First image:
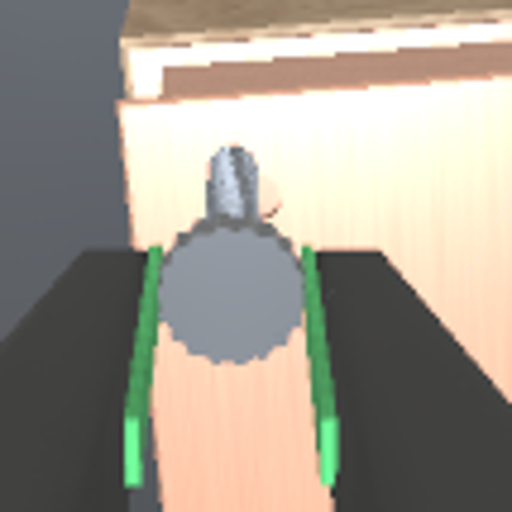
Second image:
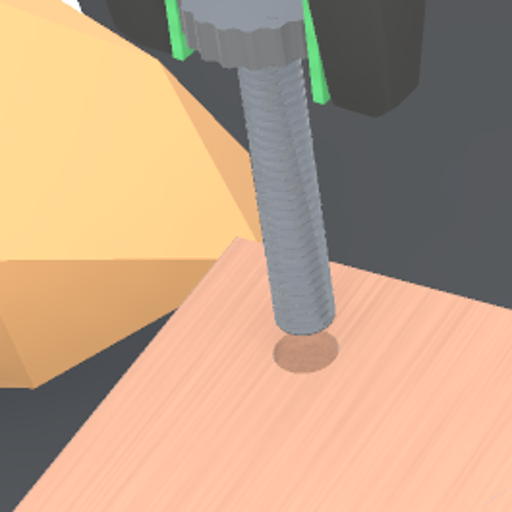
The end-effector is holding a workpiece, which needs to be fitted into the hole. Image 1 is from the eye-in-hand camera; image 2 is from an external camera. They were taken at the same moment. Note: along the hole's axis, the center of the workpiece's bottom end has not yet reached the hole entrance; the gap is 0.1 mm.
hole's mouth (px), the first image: (254,198)
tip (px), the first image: (232,167)
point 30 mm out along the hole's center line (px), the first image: (257,320)
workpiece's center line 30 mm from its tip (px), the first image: (231,284)
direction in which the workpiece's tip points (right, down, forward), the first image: [0.00, -0.39, 0.92]
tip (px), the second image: (305,317)
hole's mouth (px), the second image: (306,350)
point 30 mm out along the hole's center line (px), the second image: (261,46)
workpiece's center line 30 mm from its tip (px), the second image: (262,13)
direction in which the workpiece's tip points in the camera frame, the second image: [0.04, 0.78, 0.63]
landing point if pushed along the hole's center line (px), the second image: (305,318)
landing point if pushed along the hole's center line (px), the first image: (232,167)

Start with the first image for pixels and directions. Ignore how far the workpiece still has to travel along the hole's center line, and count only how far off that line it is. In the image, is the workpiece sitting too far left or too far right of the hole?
Left

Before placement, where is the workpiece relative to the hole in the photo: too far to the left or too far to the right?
It's too far to the left.

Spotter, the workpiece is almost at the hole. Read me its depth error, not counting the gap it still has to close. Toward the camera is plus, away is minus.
+3 mm

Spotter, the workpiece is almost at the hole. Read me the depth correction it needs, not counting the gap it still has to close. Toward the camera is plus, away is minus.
-3 mm

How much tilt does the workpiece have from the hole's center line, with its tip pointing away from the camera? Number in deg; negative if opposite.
0

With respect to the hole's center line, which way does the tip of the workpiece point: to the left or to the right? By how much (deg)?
0°

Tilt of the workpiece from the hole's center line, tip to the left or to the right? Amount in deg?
0°

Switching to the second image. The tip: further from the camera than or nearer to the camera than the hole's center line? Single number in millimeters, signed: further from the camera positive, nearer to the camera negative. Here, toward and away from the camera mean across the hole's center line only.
+4
